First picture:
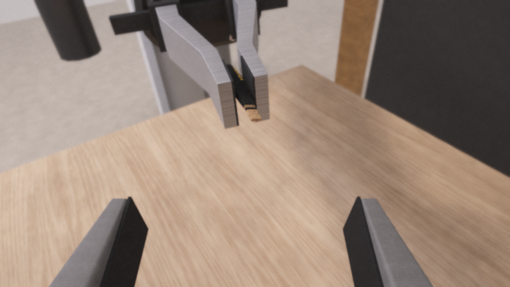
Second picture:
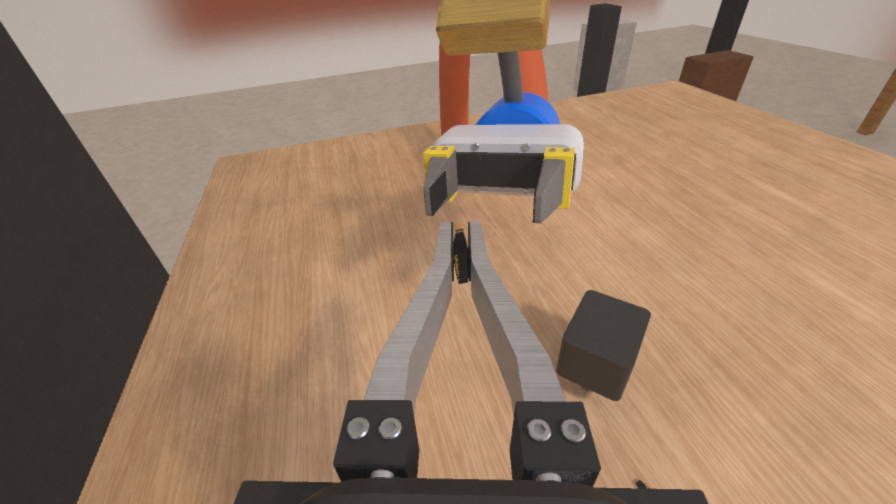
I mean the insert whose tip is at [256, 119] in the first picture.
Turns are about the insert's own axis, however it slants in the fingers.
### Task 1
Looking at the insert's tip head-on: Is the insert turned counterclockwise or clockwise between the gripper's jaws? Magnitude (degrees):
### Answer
clockwise, 13°

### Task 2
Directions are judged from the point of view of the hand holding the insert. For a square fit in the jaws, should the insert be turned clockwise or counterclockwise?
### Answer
clockwise

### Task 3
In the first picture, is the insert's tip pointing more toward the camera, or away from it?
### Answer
toward
